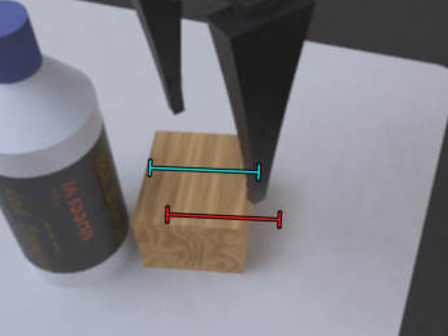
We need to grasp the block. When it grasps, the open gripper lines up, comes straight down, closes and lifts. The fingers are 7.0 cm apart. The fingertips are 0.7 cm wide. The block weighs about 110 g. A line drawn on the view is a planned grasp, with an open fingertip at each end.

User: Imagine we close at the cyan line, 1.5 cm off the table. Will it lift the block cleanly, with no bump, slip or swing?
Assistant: Yes.
